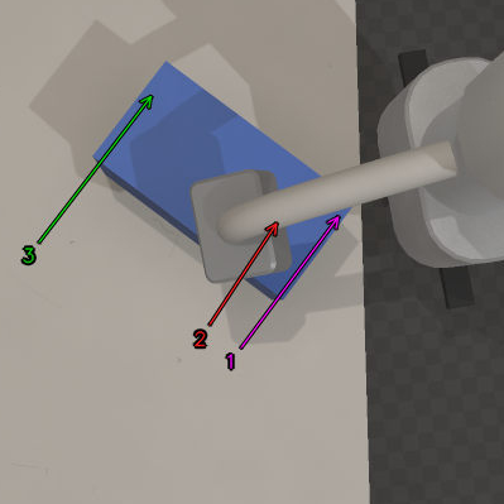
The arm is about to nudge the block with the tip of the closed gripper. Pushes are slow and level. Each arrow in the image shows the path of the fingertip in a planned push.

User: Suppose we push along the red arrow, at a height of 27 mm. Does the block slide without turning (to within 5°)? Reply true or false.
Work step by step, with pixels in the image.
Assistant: The push goes from (209, 324) to (276, 223).
In the image, it goes mostly up.
The center of mass is at (221, 187).
The push's line passes right of the center of mass.
Pushing up, right of the center of mass, turns it counterclockwise.
Answer: false
